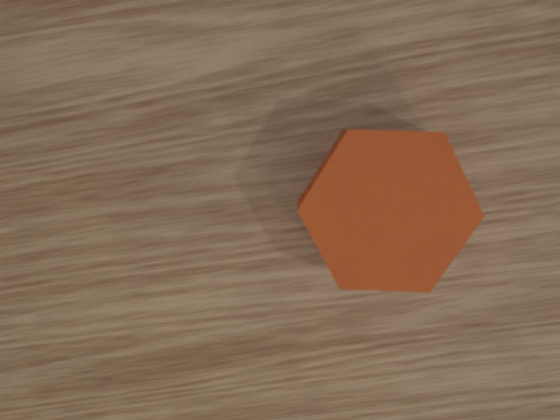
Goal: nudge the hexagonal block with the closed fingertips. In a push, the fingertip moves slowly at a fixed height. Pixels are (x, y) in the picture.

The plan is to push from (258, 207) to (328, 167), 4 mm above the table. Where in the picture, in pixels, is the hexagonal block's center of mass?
(384, 208)

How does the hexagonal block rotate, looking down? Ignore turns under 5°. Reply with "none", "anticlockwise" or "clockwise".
clockwise
